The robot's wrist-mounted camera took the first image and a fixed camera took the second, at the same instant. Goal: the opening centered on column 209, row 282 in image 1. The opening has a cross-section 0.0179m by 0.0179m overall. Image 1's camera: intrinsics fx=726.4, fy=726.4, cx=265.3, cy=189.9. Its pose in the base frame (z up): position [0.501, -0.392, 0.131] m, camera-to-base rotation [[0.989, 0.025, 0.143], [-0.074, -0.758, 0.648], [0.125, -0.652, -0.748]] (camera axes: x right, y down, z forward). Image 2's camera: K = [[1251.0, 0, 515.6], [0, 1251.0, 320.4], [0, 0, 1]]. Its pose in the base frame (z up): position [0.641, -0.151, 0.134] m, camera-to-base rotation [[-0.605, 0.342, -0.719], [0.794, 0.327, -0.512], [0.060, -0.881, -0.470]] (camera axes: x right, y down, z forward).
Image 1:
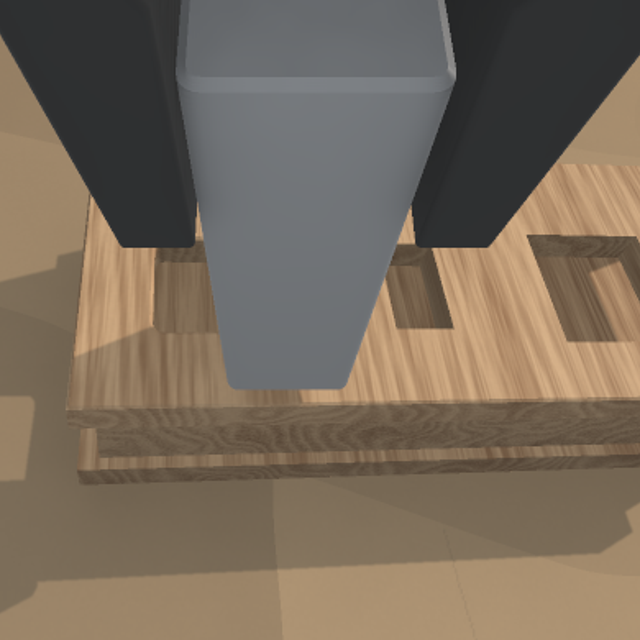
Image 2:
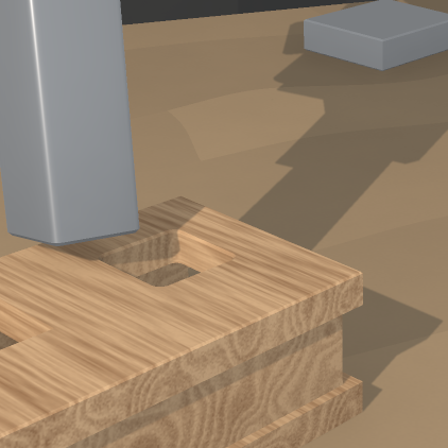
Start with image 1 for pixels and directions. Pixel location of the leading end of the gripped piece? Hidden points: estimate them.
(286, 332)

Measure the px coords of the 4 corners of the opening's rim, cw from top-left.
(155, 238), (259, 239), (267, 330), (152, 331)

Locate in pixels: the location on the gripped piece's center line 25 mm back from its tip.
(291, 264)

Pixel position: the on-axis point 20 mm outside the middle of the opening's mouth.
(218, 205)

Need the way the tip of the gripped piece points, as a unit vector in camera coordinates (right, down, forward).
[0.00, 0.50, 0.87]

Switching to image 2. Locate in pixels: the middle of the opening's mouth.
(167, 256)

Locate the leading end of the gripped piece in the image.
(74, 233)

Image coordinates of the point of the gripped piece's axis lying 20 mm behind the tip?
(63, 123)

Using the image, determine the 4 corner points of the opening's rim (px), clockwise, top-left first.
(96, 257), (174, 228), (236, 256), (159, 287)

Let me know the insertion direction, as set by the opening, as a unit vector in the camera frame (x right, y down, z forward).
[-0.06, 0.88, 0.47]

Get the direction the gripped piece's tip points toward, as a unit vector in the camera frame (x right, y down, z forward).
[0.00, 0.96, 0.27]

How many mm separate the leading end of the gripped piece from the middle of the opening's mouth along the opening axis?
4.5 mm

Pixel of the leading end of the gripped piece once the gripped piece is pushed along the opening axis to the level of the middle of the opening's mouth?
(76, 255)

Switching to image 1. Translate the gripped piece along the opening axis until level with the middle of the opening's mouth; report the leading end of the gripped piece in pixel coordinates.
(282, 347)

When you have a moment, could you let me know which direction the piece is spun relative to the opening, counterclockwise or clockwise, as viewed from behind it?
Clockwise

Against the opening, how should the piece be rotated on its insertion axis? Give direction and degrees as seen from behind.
Anticlockwise 3.6°

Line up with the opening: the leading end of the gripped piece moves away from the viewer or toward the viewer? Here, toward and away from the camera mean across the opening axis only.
away

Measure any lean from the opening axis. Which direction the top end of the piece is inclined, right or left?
It is inclined to the left.

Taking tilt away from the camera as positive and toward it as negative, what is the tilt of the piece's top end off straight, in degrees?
-12.1°

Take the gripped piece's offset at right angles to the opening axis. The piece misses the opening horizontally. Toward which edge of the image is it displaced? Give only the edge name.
right
